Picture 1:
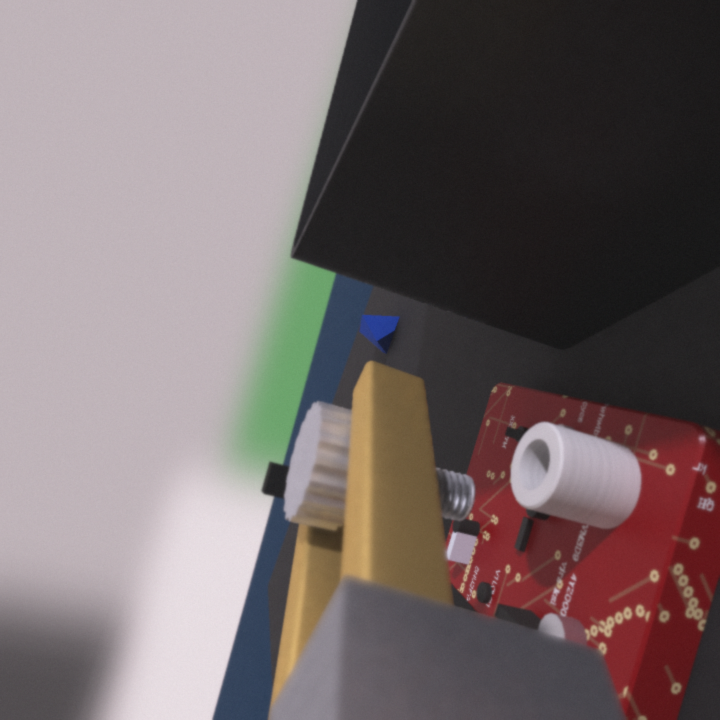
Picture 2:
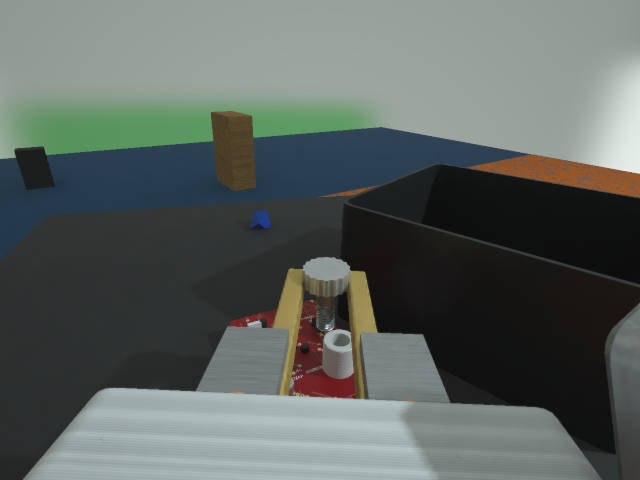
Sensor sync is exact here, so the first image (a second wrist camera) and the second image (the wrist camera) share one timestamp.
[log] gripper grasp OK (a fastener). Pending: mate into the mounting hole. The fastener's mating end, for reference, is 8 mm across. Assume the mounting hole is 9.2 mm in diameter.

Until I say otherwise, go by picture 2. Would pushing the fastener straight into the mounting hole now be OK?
No. Move the fastener 6.9 mm right and 5.4 mm away from the camera. Then slide it straight in.
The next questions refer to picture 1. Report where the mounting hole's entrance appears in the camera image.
(534, 464)
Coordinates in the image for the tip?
(464, 498)
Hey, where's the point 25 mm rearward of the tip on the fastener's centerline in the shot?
(325, 465)
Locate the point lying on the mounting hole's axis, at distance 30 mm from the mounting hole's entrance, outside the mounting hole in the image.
(378, 420)
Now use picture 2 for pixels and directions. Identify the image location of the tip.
(325, 326)
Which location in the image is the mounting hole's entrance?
(340, 339)
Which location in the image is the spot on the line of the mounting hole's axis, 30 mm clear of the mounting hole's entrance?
(343, 284)
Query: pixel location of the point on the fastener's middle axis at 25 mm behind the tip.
(326, 276)
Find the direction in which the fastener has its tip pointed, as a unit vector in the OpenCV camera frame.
[-0.01, 0.90, 0.43]
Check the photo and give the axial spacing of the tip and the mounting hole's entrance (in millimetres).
11.6 mm
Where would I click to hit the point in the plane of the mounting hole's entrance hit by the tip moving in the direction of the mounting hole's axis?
(324, 347)
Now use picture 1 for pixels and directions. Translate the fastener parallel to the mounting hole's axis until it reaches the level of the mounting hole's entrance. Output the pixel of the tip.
(523, 513)
